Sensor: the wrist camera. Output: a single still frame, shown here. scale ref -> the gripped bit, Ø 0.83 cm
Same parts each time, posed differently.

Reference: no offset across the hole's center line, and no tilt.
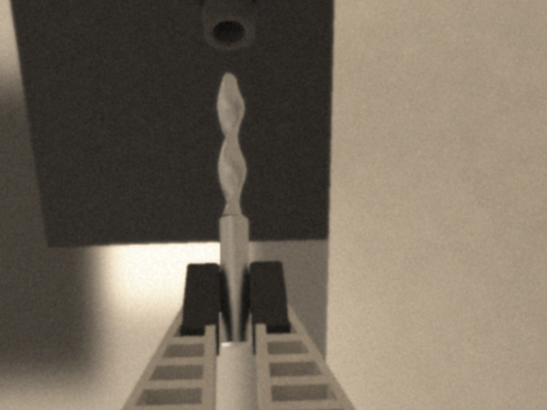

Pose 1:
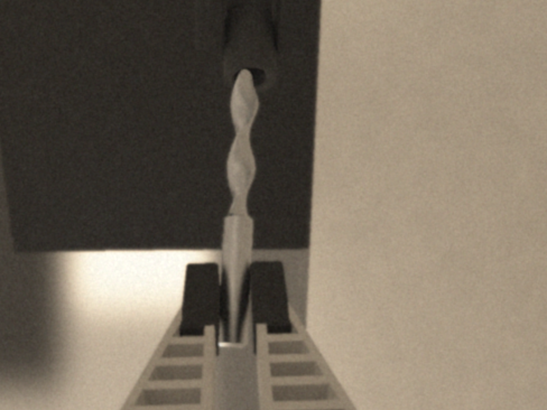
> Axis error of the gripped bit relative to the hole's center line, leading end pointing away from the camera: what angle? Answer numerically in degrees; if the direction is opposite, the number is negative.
-2

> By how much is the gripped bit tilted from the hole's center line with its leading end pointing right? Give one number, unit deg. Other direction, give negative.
4

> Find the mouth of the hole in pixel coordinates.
[250, 79]

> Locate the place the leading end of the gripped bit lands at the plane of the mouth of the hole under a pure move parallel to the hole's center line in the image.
[245, 66]

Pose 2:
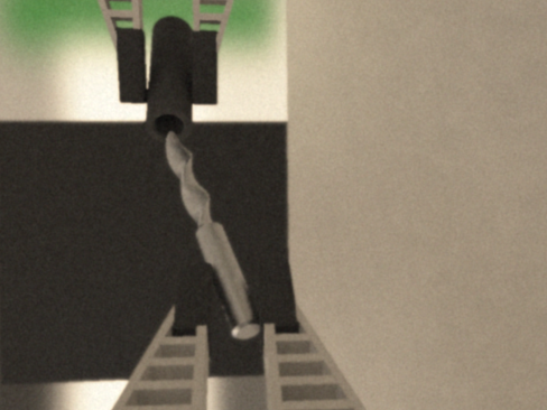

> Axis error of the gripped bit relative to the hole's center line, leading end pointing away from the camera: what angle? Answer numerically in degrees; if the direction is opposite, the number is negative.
11

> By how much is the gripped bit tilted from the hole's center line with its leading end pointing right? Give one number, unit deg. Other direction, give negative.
-15

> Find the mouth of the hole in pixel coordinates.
[168, 126]

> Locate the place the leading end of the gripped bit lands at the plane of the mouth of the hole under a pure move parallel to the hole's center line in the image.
[173, 128]

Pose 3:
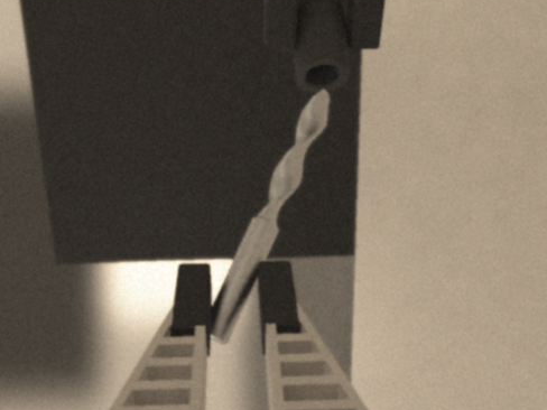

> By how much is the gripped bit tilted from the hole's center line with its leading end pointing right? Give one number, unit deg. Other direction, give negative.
25

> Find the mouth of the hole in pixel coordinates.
[322, 77]

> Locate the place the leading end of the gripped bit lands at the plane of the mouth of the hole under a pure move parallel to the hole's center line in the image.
[322, 81]

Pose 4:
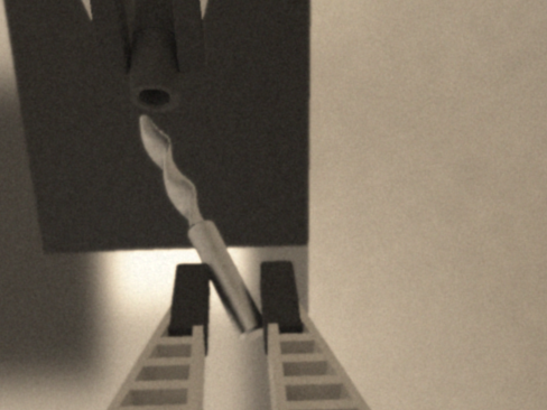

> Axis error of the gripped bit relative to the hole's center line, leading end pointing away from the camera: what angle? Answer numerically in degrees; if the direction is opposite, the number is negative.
18

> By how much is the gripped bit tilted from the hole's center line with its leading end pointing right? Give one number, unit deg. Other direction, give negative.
-21

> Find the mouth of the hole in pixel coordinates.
[154, 99]

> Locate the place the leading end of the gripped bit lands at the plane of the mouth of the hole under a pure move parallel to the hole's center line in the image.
[147, 99]

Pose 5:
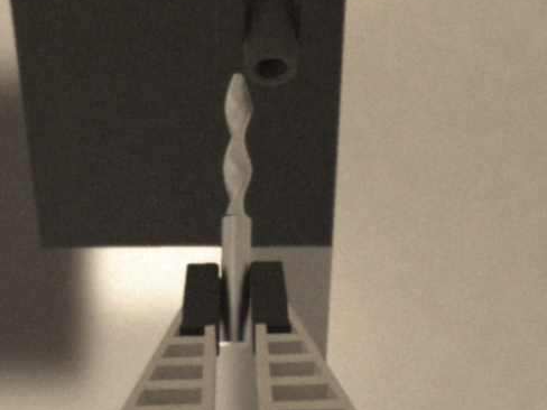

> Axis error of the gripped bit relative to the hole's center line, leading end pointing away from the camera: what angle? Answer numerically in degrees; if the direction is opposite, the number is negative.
0

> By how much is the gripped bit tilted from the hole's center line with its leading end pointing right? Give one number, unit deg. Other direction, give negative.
1

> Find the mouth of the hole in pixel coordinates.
[271, 70]

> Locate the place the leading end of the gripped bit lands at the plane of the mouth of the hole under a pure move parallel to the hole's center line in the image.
[239, 68]

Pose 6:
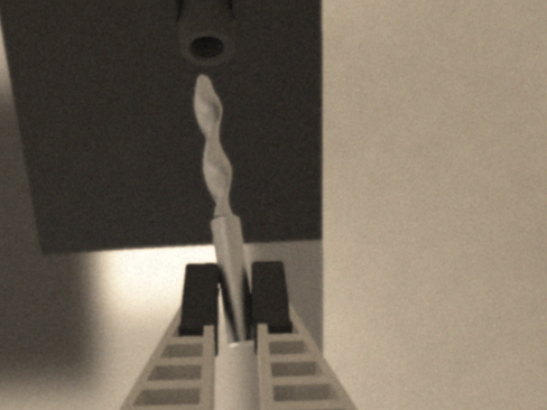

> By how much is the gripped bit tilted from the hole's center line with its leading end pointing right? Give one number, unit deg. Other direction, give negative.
-6

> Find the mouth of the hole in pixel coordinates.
[207, 49]

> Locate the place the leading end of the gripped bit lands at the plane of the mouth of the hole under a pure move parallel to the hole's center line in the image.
[203, 57]

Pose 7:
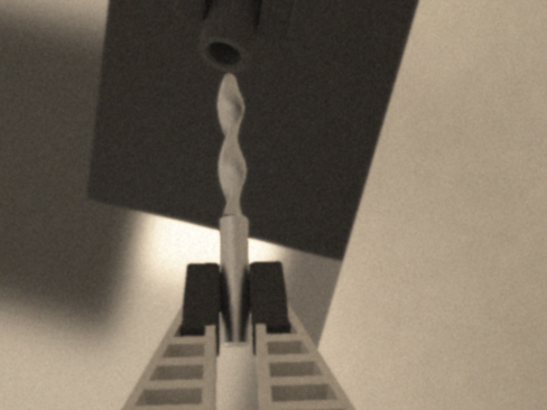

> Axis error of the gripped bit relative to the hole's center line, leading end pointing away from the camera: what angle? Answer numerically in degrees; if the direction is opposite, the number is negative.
4

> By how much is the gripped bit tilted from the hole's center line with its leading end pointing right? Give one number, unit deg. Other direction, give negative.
-16

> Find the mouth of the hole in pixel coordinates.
[223, 55]

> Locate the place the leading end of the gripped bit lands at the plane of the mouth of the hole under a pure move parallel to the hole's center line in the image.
[235, 65]
